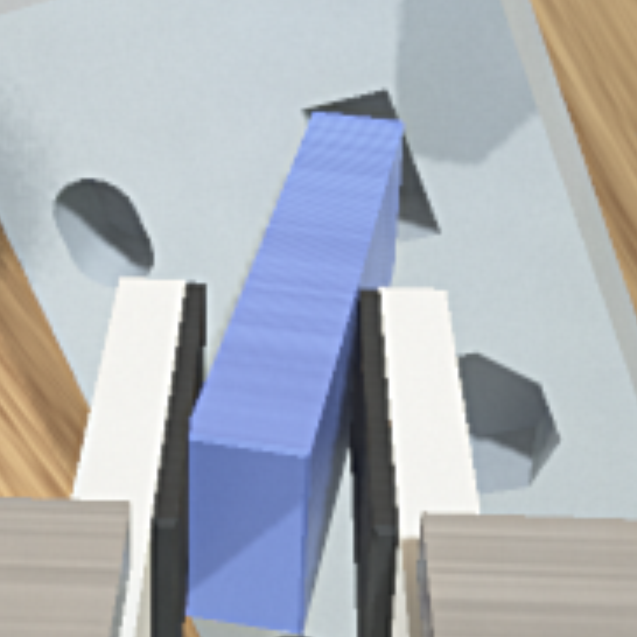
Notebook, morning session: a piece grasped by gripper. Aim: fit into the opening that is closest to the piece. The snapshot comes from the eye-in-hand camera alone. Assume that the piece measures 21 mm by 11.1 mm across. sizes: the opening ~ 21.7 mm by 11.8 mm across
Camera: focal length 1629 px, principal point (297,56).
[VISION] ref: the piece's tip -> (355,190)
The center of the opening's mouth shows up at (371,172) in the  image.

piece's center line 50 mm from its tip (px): (275,440)
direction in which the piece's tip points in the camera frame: [0.19, -0.41, 0.89]
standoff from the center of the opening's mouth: 8.1 mm
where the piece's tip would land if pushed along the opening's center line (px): (366,159)
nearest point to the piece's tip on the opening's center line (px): (361,203)
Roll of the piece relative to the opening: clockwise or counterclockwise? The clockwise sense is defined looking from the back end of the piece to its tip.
clockwise
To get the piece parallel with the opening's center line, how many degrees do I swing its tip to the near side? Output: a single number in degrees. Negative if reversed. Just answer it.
0.8
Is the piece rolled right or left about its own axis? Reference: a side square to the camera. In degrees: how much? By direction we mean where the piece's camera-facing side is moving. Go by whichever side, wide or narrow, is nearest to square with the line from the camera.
left, 12.6°
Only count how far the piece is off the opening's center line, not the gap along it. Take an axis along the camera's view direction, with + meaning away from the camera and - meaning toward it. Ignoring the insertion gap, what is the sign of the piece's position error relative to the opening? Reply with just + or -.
-
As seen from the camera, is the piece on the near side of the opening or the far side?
near
